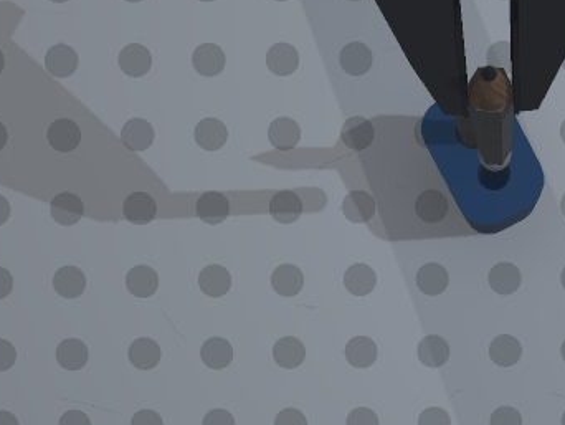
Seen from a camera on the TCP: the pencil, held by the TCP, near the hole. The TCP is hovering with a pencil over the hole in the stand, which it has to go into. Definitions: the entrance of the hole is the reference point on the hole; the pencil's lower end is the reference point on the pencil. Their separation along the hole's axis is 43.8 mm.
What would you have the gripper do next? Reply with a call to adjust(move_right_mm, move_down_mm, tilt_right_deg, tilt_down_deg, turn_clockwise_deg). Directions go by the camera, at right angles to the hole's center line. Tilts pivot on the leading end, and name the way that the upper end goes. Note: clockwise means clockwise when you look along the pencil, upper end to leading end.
adjust(-0.9, -0.7, 0, 0, 0)
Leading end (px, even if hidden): [494, 155]
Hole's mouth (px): [493, 173]
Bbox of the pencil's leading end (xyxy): [481, 142, 507, 168]
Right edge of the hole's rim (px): [510, 173]
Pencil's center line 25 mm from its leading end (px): [493, 140]
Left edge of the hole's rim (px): [477, 173]
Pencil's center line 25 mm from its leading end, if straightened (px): [494, 140]
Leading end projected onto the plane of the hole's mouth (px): [495, 175]
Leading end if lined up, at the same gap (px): [492, 153]
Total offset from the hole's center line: 1.1 mm
